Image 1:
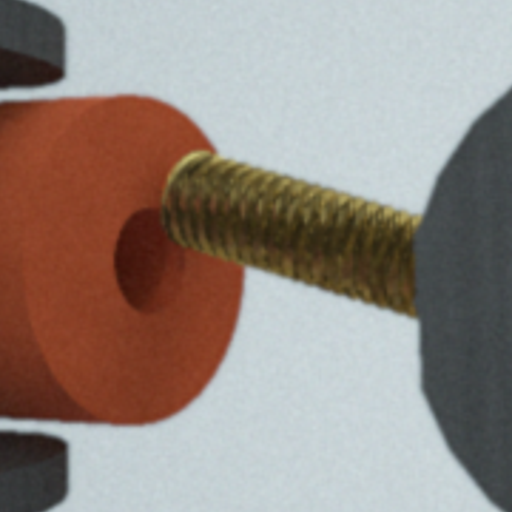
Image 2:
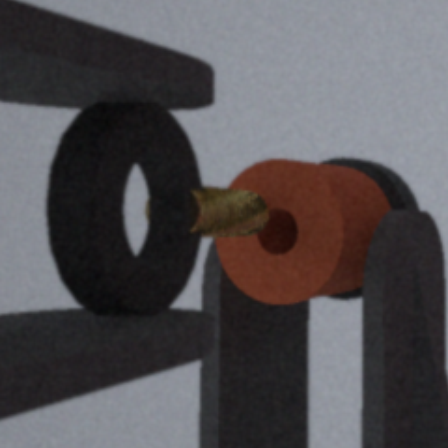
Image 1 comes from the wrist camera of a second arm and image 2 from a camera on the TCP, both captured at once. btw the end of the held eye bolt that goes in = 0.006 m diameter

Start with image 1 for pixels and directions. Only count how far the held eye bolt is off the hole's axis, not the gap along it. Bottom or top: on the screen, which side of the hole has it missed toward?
top
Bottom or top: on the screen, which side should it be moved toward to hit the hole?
bottom
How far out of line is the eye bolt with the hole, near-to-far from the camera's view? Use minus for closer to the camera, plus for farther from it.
+2 mm
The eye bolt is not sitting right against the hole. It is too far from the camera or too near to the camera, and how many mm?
Too far from the camera, by 2 mm.
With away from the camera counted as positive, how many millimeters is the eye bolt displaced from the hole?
2 mm
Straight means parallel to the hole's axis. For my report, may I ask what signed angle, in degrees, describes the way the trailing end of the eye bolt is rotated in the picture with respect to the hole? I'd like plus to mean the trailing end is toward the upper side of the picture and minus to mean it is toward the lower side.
-16°
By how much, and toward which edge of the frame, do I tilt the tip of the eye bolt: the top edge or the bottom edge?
16° toward the bottom edge
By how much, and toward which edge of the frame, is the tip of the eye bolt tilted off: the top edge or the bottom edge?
16° toward the top edge
